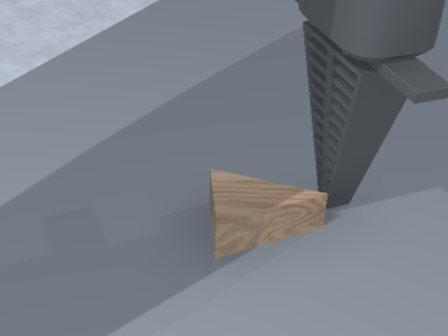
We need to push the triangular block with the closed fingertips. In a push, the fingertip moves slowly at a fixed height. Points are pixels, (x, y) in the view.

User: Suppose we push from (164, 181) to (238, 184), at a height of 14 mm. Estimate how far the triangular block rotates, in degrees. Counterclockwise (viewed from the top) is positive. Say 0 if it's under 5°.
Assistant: -36

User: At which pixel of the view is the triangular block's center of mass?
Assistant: (250, 211)

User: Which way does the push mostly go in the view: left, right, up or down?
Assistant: right
